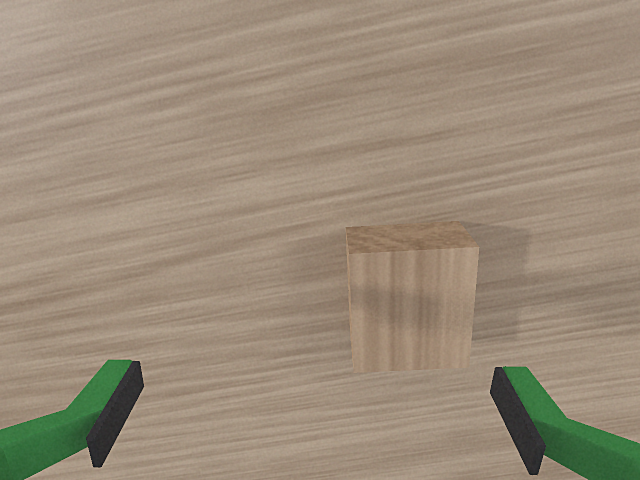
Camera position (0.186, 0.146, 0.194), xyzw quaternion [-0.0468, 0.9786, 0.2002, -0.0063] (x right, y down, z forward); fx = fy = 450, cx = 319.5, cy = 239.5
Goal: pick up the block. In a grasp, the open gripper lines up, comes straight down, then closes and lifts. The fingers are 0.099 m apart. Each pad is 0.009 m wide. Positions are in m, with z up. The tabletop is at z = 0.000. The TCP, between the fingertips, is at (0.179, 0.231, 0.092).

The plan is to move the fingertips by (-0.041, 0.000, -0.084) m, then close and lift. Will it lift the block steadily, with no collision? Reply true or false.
true

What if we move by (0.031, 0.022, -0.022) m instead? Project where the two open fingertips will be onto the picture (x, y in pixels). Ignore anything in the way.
(79, 374) and (364, 379)

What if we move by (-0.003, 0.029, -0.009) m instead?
(166, 424) and (469, 430)

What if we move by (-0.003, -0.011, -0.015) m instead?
(168, 312) and (493, 317)
